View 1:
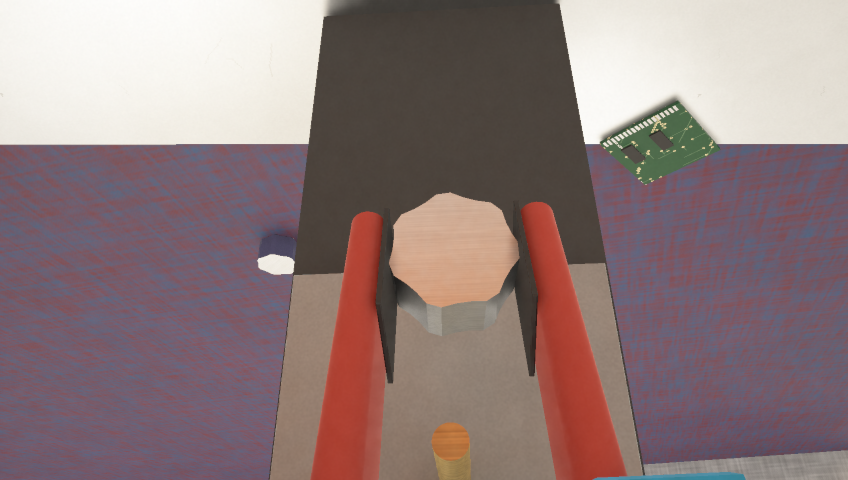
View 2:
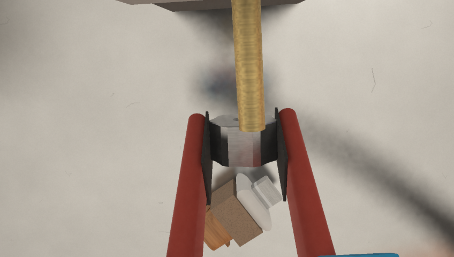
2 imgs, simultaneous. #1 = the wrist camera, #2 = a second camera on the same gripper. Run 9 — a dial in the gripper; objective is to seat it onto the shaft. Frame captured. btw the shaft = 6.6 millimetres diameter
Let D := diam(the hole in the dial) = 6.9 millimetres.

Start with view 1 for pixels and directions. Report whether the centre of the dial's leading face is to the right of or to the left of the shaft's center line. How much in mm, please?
right, 2.9 mm
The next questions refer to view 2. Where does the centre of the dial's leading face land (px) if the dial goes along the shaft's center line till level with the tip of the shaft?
(242, 105)
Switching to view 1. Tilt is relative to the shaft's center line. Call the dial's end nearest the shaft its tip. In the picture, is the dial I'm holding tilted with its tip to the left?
Yes
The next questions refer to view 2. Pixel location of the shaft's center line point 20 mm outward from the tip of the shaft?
(255, 201)
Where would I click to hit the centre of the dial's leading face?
(243, 119)
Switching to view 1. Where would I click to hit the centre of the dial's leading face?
(453, 281)
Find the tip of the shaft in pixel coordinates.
(450, 441)
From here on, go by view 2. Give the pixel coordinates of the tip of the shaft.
(252, 128)
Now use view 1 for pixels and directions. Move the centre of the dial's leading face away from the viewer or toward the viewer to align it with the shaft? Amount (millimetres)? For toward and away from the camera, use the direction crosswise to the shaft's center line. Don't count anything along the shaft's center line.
toward, 29.0 mm
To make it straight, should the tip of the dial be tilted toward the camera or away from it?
The tip should be tilted 2° toward the camera.
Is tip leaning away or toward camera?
away
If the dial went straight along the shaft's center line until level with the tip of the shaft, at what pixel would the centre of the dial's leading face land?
(453, 292)
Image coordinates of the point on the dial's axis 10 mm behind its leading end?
(453, 256)
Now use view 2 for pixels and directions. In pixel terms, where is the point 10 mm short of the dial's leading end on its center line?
(243, 147)
